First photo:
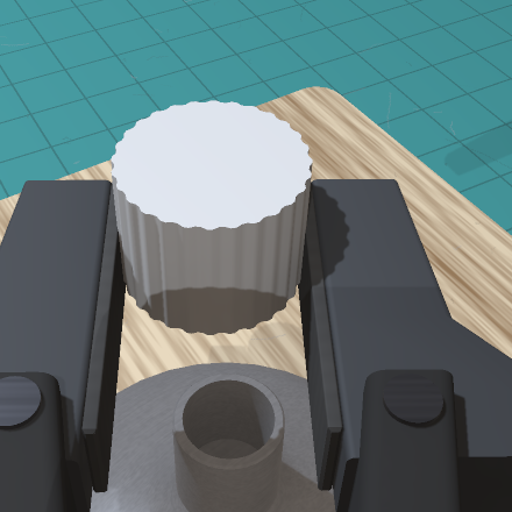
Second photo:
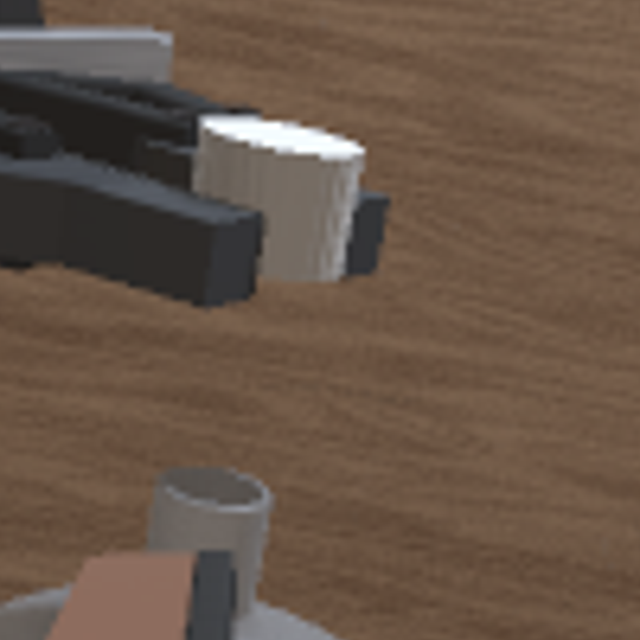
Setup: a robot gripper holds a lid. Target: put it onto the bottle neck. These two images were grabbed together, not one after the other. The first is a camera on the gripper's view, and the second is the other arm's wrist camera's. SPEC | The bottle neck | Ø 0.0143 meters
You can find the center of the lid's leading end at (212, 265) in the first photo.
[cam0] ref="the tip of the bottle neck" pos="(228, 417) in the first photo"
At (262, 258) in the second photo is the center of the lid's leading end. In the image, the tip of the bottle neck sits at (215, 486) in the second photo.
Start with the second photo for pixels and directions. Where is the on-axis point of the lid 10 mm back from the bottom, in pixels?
(276, 173)
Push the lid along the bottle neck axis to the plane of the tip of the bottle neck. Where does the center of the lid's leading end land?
(224, 483)
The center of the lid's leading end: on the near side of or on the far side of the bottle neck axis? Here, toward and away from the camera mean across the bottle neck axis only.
Far side
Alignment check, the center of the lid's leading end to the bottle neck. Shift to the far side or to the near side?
Near side
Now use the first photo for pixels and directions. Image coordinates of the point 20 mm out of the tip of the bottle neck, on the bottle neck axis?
(230, 315)
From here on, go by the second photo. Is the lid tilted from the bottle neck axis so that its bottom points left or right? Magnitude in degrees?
0°
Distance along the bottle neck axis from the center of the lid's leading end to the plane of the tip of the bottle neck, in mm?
28.0 mm
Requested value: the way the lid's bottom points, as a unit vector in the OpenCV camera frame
[-0.18, 0.91, 0.38]
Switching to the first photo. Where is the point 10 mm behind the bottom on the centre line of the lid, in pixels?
(211, 193)
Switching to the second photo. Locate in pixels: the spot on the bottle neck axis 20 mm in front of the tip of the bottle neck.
(241, 327)
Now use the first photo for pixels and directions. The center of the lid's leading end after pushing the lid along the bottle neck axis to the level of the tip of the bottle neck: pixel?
(212, 418)
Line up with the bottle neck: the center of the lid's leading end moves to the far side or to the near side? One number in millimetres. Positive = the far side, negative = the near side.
0.0
